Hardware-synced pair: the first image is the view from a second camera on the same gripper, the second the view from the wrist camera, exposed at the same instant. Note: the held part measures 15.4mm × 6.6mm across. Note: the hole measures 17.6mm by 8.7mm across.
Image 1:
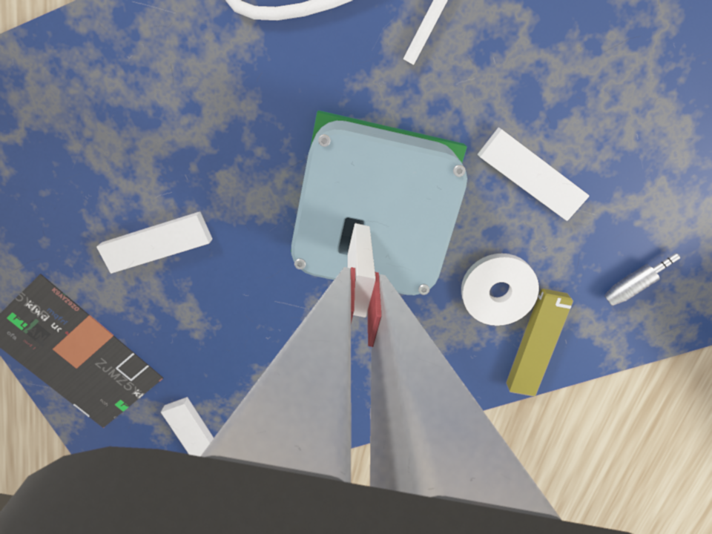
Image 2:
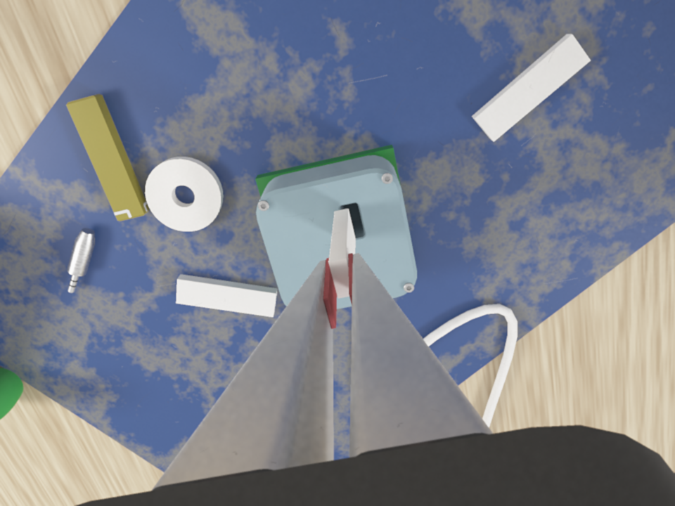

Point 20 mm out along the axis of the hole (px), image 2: (353, 237)

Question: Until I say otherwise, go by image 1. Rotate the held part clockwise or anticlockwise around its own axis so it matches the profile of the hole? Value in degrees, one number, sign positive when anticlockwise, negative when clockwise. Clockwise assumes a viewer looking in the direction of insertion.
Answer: 0
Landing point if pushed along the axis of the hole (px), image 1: (358, 239)
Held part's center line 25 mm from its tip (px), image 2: (343, 246)
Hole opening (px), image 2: (352, 221)
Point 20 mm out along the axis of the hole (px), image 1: (349, 254)
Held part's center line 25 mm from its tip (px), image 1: (359, 263)
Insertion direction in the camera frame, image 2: [0.01, -0.40, 0.92]

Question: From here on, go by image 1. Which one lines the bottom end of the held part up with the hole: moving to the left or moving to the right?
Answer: Left

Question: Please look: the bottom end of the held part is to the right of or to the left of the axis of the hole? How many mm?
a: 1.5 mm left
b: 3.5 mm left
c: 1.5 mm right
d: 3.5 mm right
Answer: d
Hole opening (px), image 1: (350, 237)
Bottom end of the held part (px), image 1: (358, 241)
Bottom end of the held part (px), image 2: (345, 225)
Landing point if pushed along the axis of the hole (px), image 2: (344, 223)

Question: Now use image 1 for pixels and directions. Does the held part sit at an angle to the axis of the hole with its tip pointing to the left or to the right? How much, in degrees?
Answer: 1° left

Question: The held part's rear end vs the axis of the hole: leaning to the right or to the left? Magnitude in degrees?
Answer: 1° right
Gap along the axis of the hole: 2.6 mm
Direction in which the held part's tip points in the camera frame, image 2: [0.03, -0.41, 0.91]
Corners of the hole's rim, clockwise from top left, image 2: (339, 206), (357, 202), (365, 236), (347, 240)

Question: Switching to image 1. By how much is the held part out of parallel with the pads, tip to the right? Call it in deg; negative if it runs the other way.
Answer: -1

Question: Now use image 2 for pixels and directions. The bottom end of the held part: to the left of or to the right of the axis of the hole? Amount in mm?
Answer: 3.5 mm left
